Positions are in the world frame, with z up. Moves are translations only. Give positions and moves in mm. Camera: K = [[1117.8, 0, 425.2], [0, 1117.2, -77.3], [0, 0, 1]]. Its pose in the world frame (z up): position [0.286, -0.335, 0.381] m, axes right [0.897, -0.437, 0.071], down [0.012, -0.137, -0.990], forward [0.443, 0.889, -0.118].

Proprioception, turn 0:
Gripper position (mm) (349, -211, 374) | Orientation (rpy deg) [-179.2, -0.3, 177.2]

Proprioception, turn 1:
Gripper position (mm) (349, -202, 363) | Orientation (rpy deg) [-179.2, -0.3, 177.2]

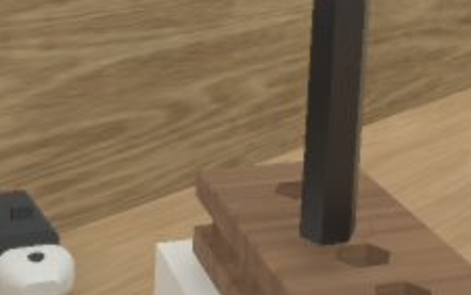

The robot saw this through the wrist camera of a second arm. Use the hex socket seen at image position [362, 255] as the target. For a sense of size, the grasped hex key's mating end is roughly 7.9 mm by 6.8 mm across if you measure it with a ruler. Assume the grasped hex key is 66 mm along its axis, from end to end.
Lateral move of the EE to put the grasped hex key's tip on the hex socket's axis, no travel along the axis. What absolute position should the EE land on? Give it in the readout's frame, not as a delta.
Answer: (354, -204, 363)

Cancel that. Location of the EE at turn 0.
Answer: (349, -211, 374)

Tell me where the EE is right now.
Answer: (349, -202, 363)

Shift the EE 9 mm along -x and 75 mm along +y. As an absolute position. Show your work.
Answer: Now at (349, -202, 363)
Move by (-9, 75, 0)
x: 349 - 9 = 340
y: -202 + 75 = -127
z: 363 + 0 = 363
So: (340, -127, 363)

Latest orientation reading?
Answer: [-179.2, -0.3, 177.2]
